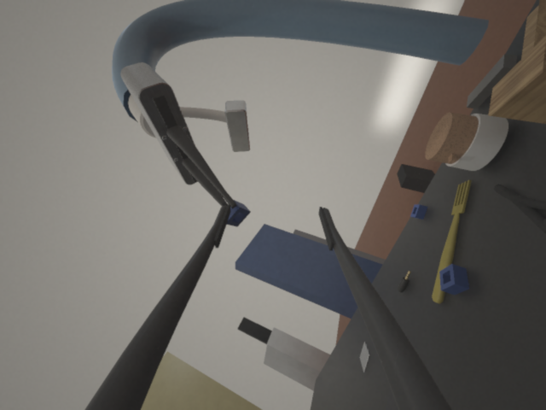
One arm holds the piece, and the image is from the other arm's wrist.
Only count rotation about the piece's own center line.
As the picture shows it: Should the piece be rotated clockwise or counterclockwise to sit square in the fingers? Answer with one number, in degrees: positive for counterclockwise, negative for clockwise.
-30
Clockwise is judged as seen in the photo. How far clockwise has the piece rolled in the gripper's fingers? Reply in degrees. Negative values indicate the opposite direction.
-30
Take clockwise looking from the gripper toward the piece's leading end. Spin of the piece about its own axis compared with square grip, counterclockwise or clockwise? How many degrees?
30° clockwise
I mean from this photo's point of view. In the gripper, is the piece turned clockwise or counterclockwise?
counterclockwise
